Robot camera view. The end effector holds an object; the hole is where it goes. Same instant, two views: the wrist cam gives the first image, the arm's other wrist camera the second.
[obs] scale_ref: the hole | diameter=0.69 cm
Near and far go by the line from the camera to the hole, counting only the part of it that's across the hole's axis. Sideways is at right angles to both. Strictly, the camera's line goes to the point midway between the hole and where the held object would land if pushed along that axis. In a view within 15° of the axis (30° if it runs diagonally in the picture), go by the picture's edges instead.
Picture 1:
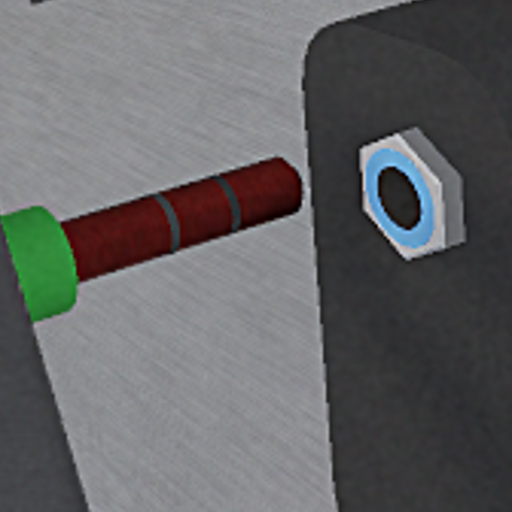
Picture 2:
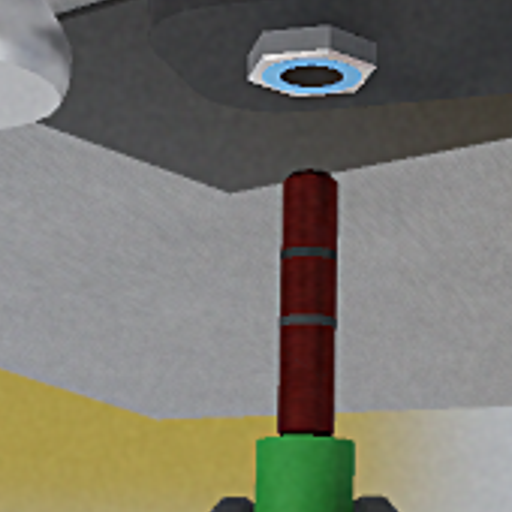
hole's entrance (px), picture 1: (399, 197)
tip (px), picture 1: (290, 183)
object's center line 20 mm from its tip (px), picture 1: (134, 232)
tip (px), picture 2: (310, 175)
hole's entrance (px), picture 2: (311, 76)
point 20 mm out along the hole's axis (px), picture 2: (310, 257)
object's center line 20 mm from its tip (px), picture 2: (307, 351)
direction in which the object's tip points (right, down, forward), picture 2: [0.02, -0.99, 0.14]
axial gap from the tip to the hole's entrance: 8.9 mm
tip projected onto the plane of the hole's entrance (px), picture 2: (311, 98)
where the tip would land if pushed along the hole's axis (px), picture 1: (355, 162)
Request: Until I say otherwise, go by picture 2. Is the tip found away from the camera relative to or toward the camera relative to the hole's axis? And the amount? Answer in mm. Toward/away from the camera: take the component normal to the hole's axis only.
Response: 7.0 mm away
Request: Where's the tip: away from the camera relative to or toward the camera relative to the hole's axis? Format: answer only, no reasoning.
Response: away
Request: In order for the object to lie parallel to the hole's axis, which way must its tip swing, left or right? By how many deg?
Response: 1° left
